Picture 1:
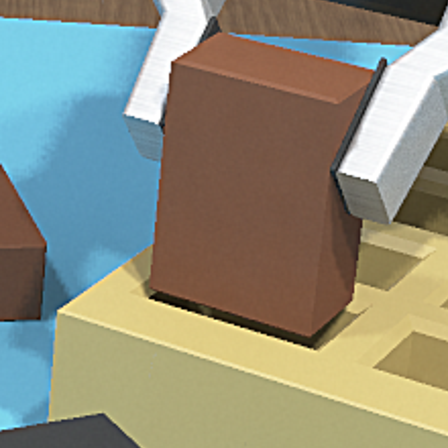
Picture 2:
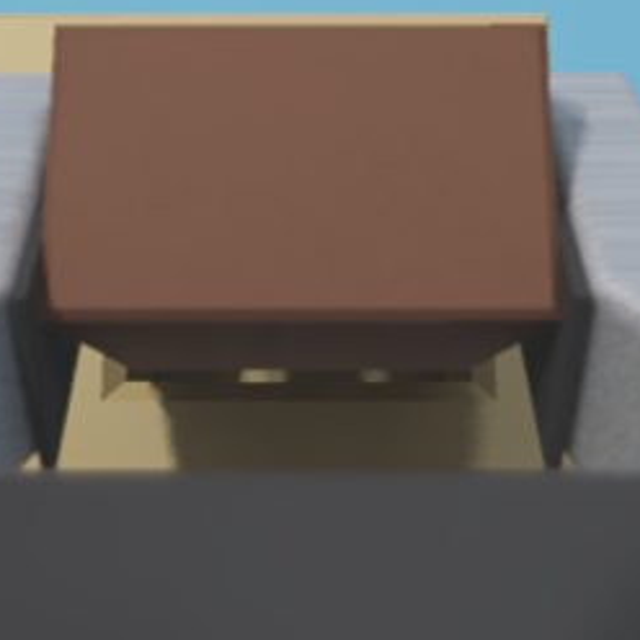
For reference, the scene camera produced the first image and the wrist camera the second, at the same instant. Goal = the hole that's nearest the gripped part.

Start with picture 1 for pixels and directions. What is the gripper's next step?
It's lined up and straight, so slide it straight in.
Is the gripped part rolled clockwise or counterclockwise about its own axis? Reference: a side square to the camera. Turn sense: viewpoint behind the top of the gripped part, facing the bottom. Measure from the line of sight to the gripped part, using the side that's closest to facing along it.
clockwise
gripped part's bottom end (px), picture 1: (250, 297)
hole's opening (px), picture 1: (251, 298)
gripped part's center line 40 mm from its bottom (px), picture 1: (272, 95)
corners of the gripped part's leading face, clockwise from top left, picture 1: (153, 290), (196, 259), (347, 304), (307, 338)
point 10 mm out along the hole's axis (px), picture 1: (256, 248)
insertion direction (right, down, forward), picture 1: [-0.03, 0.94, 0.35]
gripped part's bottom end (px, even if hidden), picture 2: (300, 270)
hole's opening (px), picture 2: (298, 271)
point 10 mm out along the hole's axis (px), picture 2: (298, 255)
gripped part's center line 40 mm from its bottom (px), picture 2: (300, 185)
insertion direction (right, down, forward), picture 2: [0.00, 0.27, 0.96]
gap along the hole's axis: 0.2 mm
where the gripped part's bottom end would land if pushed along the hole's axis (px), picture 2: (300, 271)
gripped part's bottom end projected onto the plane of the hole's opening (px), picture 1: (250, 298)
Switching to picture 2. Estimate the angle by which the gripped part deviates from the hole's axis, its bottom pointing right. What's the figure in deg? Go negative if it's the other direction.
0
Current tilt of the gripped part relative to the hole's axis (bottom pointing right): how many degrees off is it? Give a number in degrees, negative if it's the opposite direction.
0
